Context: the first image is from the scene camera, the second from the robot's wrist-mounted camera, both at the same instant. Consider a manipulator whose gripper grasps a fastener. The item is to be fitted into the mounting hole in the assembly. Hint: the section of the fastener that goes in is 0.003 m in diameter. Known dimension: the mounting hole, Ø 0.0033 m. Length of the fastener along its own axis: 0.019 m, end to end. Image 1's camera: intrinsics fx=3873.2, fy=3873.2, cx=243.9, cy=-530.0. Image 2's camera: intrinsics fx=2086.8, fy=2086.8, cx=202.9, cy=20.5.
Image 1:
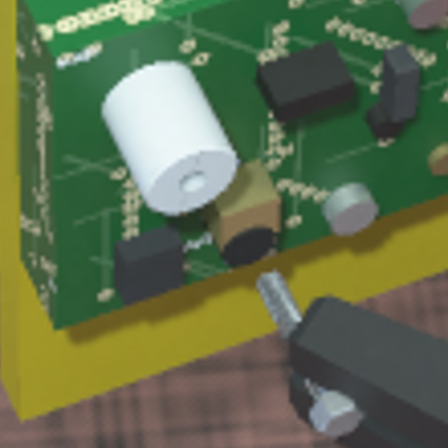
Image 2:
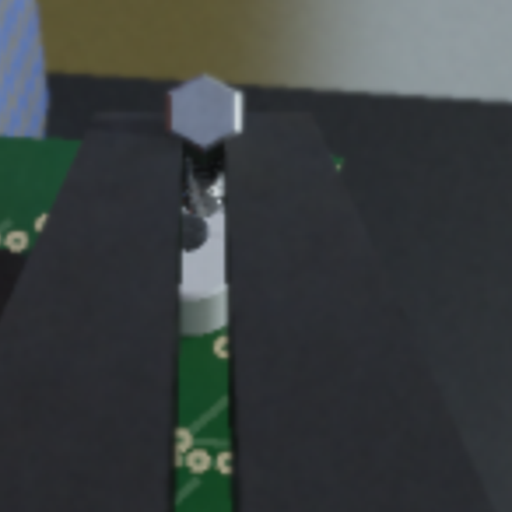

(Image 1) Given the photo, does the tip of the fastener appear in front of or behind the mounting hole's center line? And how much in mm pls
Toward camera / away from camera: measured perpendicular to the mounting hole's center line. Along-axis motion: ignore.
0.7 mm in front
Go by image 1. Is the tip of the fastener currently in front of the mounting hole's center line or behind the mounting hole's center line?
in front
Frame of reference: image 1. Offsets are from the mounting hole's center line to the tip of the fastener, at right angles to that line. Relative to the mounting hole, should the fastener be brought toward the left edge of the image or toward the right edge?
It should be brought toward the left edge.
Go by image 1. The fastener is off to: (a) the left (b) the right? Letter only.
b
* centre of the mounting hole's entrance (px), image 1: x=192, y=181
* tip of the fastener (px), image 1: x=268, y=280
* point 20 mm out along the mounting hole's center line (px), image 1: x=268, y=327
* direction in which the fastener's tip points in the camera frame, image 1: [-0.40, -0.64, 0.66]
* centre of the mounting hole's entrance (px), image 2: x=188, y=231
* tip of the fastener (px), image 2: x=203, y=198
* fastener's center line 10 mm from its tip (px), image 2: x=203, y=155
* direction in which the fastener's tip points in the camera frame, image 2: [0.00, 0.37, 0.93]
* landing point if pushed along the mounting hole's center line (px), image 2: x=203, y=256
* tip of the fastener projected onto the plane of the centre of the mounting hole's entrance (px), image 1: x=209, y=168
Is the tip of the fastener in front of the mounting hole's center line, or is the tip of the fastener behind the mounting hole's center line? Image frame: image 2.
in front
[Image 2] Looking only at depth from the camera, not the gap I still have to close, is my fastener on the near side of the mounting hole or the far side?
It's on the near side.
